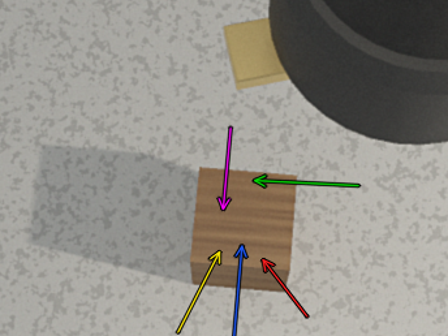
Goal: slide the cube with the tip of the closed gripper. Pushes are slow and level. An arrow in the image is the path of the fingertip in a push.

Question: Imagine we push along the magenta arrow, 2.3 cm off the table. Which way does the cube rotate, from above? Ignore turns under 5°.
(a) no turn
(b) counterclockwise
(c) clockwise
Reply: b

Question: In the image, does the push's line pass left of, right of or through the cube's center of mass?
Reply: Left of it

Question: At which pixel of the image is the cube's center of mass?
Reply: [243, 231]

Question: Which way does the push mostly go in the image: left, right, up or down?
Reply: down

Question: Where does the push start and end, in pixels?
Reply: From [230, 127] to [223, 209]
